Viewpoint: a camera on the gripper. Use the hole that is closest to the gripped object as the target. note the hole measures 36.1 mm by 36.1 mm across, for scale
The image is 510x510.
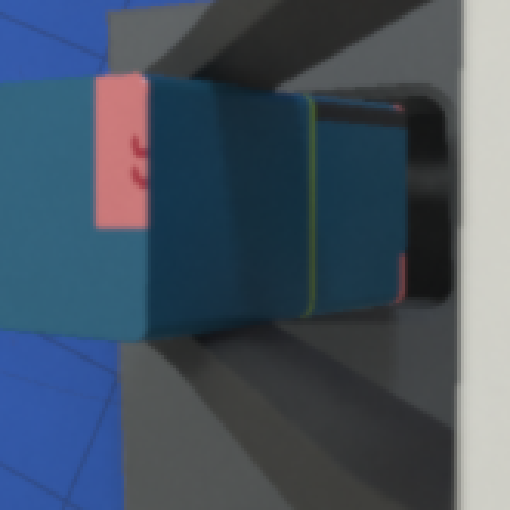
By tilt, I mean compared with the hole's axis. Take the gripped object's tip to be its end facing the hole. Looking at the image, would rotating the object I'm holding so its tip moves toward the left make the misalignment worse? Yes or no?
No
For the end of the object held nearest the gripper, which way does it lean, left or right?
left
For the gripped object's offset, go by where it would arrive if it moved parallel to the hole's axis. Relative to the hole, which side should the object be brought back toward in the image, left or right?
Right
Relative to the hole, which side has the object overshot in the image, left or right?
Left
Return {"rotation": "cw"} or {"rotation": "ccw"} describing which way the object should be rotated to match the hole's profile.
{"rotation": "ccw"}
